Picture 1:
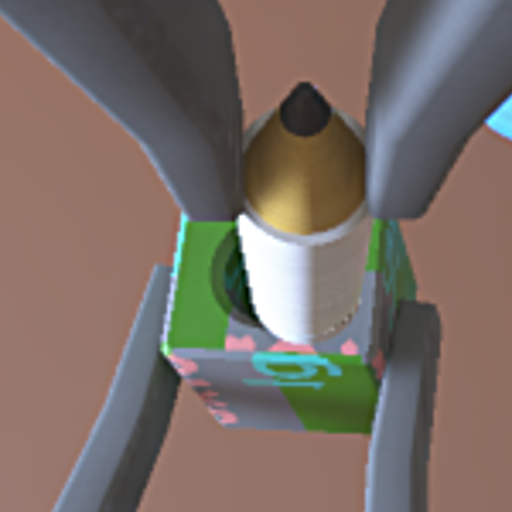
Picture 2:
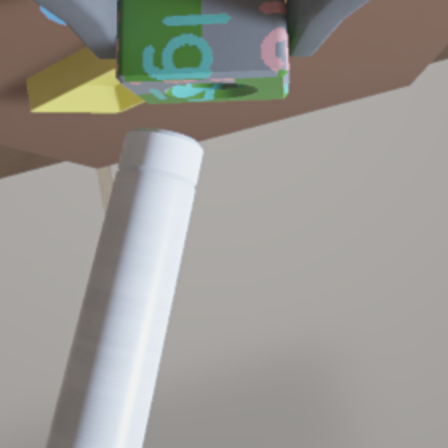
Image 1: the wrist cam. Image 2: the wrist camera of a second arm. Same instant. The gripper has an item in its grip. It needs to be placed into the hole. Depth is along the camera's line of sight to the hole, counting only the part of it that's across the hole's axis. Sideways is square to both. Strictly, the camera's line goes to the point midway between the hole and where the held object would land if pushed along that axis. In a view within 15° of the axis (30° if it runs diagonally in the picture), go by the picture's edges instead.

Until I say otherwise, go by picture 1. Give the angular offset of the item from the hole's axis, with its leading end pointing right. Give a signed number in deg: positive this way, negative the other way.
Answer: -5

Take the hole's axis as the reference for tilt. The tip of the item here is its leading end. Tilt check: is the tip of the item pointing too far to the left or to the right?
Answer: left

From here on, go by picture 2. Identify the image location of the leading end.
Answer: (165, 138)

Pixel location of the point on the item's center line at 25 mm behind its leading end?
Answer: (134, 269)

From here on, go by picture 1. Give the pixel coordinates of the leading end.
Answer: (307, 292)

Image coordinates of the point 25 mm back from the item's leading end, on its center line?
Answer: (306, 252)

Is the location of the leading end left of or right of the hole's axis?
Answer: right

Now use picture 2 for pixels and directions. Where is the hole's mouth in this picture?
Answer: (211, 91)

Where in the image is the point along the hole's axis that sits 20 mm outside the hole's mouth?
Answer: (213, 186)

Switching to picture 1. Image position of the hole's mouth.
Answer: (272, 268)

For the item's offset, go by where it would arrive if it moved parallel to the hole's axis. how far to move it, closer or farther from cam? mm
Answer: farther, 11.4 mm

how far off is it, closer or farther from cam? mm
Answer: closer, 11.4 mm

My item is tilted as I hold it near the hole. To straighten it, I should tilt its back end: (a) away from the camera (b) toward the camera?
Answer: a

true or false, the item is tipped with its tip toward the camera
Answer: false

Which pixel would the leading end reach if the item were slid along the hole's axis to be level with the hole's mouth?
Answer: (320, 318)

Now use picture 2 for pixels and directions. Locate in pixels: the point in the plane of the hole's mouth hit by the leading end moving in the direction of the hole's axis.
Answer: (165, 86)

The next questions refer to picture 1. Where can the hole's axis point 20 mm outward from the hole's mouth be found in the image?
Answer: (243, 214)

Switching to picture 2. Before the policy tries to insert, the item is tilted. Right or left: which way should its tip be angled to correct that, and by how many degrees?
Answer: Left, 13 degrees

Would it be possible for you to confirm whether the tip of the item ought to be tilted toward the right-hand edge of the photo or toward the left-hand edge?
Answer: It ought to be tilted toward the left-hand edge.
